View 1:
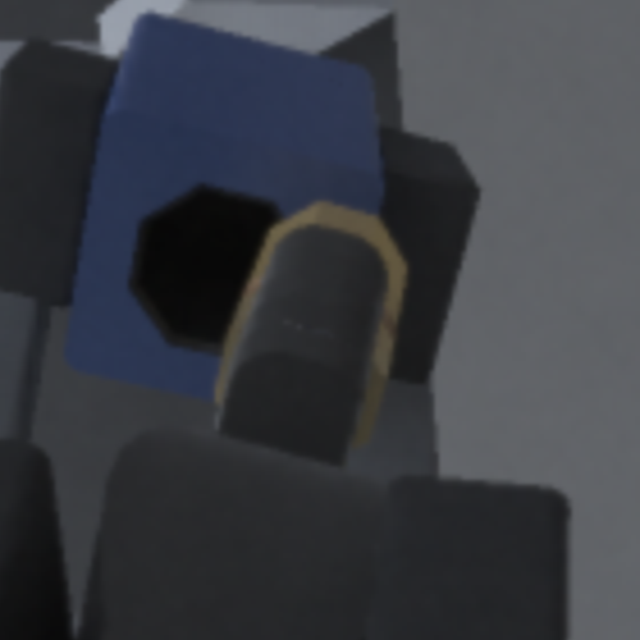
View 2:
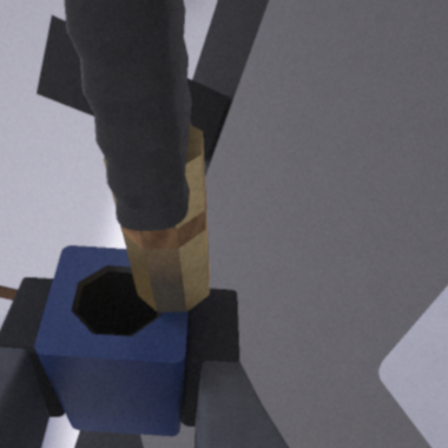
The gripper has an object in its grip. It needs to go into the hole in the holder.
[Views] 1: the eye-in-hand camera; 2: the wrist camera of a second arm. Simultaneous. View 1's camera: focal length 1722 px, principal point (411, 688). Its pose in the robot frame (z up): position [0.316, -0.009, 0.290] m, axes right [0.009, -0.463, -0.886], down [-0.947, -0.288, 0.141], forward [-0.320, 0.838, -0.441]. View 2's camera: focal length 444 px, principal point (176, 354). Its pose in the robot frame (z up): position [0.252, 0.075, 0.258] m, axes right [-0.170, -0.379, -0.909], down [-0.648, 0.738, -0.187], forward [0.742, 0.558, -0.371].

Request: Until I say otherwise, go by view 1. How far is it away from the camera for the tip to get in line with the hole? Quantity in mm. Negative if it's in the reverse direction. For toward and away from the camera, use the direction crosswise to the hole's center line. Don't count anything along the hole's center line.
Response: 1

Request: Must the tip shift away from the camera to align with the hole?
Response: yes

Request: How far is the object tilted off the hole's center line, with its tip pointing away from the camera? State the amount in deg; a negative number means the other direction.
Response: 2.3

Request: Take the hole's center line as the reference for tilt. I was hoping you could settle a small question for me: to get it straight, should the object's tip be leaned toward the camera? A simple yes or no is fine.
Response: Yes
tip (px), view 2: (174, 286)
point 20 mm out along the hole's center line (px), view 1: (206, 401)
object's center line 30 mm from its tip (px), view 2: (138, 41)
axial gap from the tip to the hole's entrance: 1 mm
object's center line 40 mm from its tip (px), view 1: (256, 539)
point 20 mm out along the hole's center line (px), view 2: (99, 171)
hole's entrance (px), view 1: (220, 274)
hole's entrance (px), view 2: (118, 299)
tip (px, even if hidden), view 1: (333, 272)
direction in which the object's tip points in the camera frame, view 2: [0.10, 0.55, 0.83]
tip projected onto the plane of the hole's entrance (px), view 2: (174, 289)

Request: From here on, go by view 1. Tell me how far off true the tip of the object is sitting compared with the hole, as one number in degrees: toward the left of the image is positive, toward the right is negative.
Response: -6.4°

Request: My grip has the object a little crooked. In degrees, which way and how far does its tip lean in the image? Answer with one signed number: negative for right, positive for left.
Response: -6.4°
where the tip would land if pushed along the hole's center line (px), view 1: (333, 268)

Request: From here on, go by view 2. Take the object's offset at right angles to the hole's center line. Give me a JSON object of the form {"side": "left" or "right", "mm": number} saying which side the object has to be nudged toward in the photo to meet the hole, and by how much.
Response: {"side": "left", "mm": 8}

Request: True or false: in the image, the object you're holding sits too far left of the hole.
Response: False
